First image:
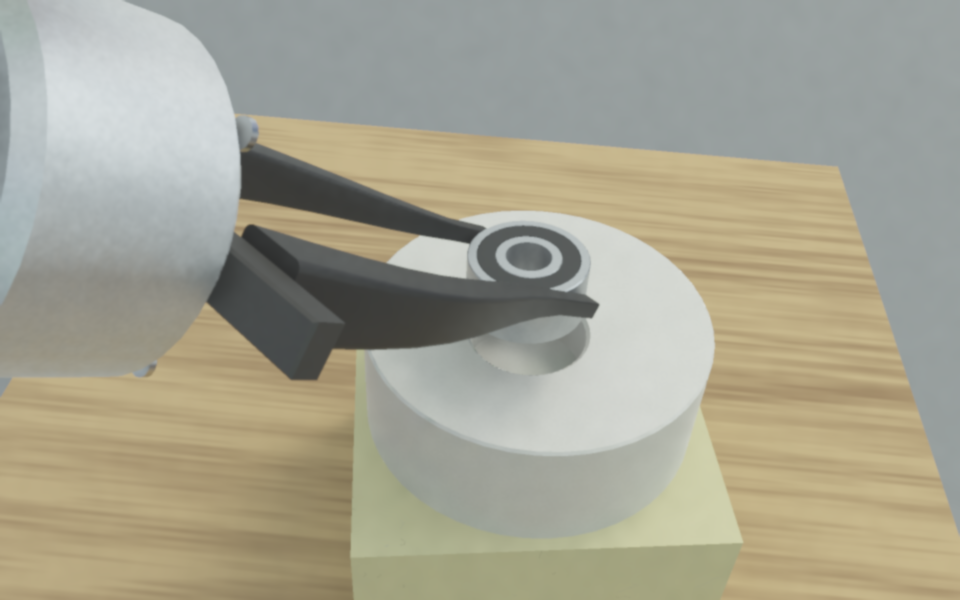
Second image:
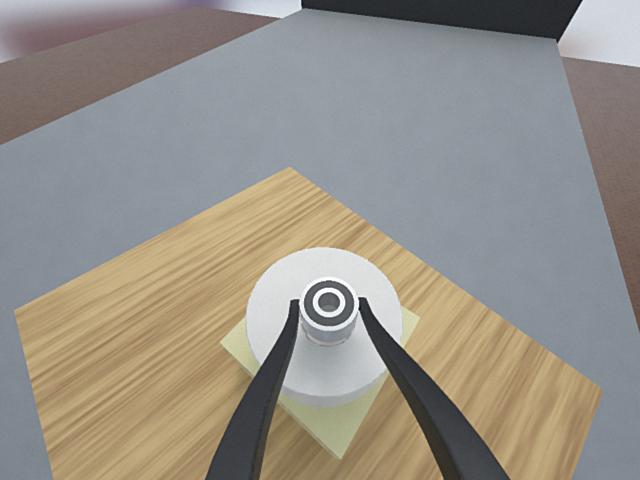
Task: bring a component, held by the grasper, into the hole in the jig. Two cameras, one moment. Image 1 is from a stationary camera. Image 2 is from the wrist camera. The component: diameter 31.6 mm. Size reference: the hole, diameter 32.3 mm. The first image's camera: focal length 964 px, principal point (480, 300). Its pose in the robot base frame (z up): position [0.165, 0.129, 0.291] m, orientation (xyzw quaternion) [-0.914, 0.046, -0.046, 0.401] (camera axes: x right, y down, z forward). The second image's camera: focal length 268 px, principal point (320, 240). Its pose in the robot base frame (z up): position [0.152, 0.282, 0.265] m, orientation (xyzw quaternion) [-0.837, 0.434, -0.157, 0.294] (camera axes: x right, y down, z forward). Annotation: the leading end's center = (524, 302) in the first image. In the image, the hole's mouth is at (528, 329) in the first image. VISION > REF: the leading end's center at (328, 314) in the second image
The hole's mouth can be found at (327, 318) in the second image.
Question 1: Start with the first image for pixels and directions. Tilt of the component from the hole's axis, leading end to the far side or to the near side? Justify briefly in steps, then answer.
Leading end at (524, 302)
10 mm back along its center line: (527, 273)
If it were straight, that would be at (527, 274)
The difference has a component of 0.9 px to the far side
At about 2.53 px/mm, that's 0.9 / 2.53 = 0.4 mm
Its tail end leans asin(0.4 / 10) = 2° that way, so its leading end points to the near side
Answer: near side
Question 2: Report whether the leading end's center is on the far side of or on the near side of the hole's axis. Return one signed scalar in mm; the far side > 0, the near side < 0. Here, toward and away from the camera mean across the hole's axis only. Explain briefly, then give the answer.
The first image: leading end at (524, 302), hole at (528, 329)
The second image: leading end at (328, 314), hole at (327, 318)
Let g be the gap along the axis, d the offset away from the first image's camera, and s the offset to the right in the first image
s ≈ -1.8 mm
In the first image it looks 6.9 mm out along the axis: 0.72 g + 0.69 d = 6.9
In the second image it looks 0.5 mm across the axis (right is positive): -0.73 d + 0.68 s = 0.5
Solving: g = 11.8 mm, d = -2.4 mm
Answer: -2.4
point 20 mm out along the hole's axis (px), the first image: (534, 274)
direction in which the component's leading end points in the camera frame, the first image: [-0.04, 0.76, 0.65]
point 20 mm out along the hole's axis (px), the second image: (328, 303)
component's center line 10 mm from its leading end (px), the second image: (328, 306)
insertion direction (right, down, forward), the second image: [-0.01, 0.63, 0.78]
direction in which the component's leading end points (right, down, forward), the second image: [0.02, 0.65, 0.76]
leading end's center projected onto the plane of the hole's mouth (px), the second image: (328, 322)
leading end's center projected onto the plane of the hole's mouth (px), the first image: (521, 334)
